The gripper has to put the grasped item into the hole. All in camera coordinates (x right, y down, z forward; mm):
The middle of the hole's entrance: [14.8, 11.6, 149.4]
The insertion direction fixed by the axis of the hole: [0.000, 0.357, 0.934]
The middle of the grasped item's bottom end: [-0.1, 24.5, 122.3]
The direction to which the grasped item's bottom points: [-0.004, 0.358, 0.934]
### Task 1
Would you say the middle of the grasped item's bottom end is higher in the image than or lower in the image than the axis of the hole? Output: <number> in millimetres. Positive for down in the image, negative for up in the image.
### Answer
21.7

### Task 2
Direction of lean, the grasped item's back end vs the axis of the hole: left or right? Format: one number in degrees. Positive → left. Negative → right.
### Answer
0

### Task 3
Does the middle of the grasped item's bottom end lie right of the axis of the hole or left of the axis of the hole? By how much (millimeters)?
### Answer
Left, 14.9 mm
